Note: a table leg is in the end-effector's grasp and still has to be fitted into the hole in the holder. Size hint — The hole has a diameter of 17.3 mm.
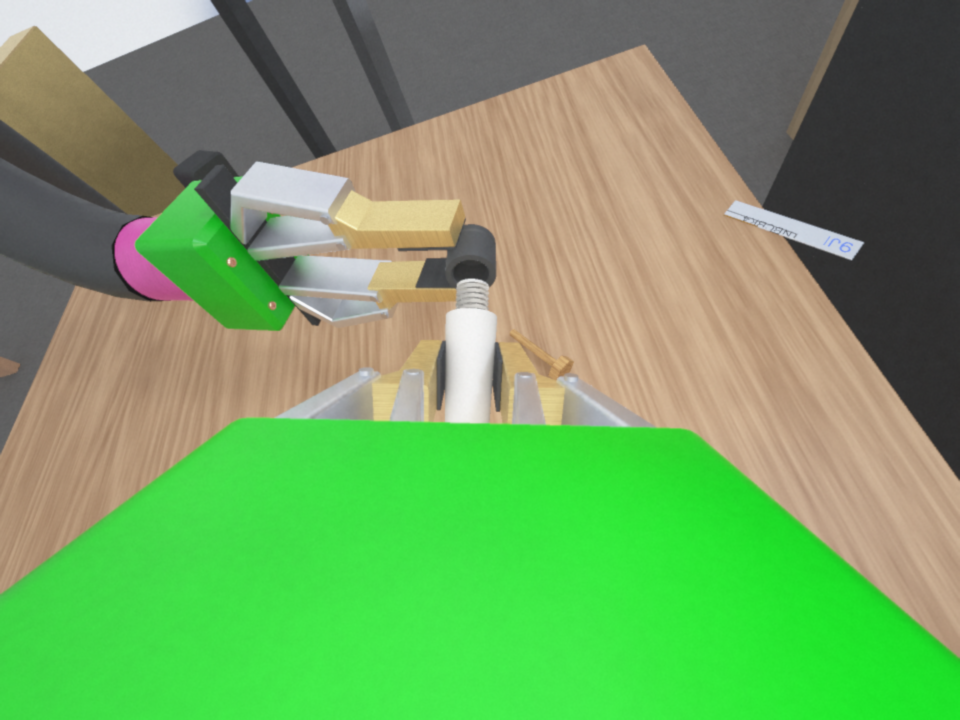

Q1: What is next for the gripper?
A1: Tilt the table leg's tail end 21° nearer to the camera, pivoting on its leading end. Move the table leg 1.1 mm to the left and 2.8 mm nearer to the camera. Then push it straight in.
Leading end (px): (472, 285)
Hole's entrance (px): (470, 275)
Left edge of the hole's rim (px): (452, 274)
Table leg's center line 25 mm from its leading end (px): (470, 335)
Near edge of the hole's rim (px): (471, 261)
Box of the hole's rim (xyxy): [453, 261, 488, 287]
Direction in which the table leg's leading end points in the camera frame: [0.03, -0.98, 0.22]
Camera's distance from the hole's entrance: 19.7 cm
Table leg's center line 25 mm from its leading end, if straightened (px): (471, 325)
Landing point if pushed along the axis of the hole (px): (473, 279)
